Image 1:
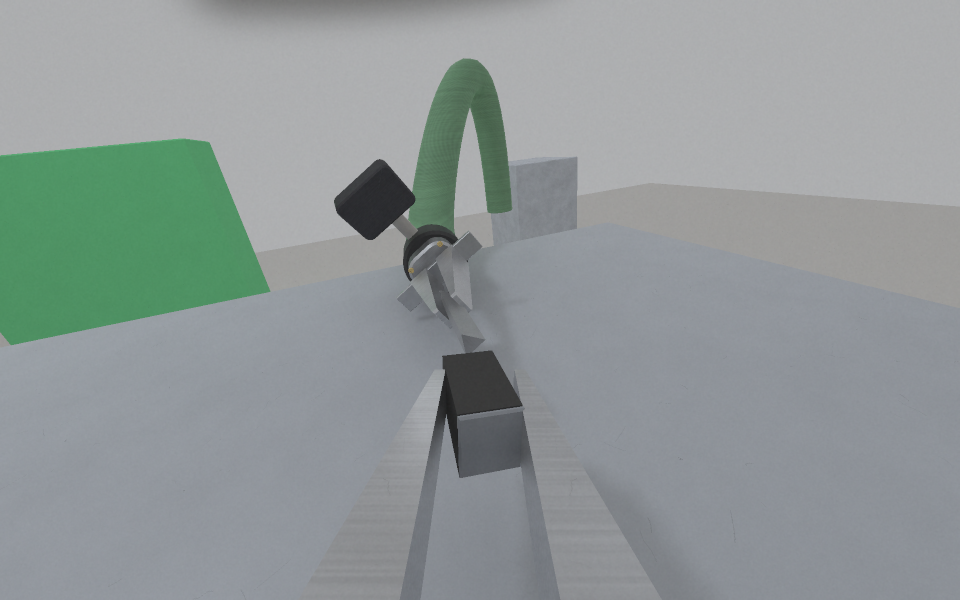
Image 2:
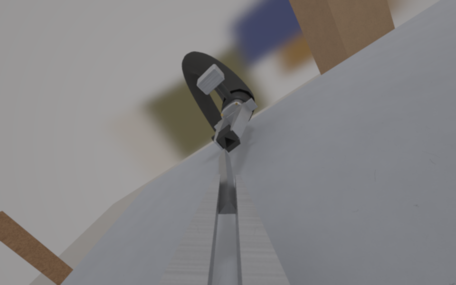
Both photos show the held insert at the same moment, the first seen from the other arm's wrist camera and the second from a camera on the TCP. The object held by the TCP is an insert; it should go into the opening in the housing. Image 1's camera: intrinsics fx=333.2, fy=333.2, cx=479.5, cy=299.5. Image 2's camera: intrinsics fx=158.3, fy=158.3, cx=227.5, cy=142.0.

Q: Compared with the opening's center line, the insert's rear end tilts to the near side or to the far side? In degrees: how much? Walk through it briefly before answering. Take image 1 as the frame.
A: Tip at (471,343)
50 mm back along its center line: (453,310)
If it were straight, that would be at (455,308)
The difference has a component of 1.7 px to the far side
At about 1.49 px/mm, that's 1.7 / 1.49 = 1.1 mm
Its rear end leans asin(1.1 / 50) = 1° that way, so its tip points to the near side
Answer: 1° to the far side

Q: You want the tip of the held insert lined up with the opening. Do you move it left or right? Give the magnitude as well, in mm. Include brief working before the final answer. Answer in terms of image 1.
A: Tip at (471,343), opening at (467,377)
Gap along the axis ≈ 28.4 mm
Pushed straight in, it lands at (485,374)
Its miss has a component of 17.2 px right
Scale that way ≈ 2.49 px/mm
Offset = 17.2 / 2.49 = 6.9 mm
Answer: 6.9 mm left

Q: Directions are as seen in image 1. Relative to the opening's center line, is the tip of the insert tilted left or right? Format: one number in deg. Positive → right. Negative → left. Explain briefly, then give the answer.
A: Tip at (471,343)
50 mm back along its center line: (453,310)
If it were straight, that would be at (455,308)
The difference has a component of 2.3 px left
At about 1.61 px/mm, that's 2.3 / 1.61 = 1.4 mm
Its rear end leans asin(1.4 / 50) = 2° that way, so its tip points right
Answer: 2

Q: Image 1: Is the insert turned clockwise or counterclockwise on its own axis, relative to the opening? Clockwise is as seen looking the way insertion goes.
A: clockwise
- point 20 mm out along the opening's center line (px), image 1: (459,354)
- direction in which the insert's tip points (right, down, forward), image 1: [0.24, 0.29, -0.93]
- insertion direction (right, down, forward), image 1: [0.22, 0.32, -0.92]
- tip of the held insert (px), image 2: (224,154)
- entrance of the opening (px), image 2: (229,142)
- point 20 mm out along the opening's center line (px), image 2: (229,148)
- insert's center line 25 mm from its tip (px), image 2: (225,165)
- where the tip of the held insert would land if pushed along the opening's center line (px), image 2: (224,145)

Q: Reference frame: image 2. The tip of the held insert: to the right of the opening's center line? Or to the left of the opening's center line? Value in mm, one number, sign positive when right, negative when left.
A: -5.9
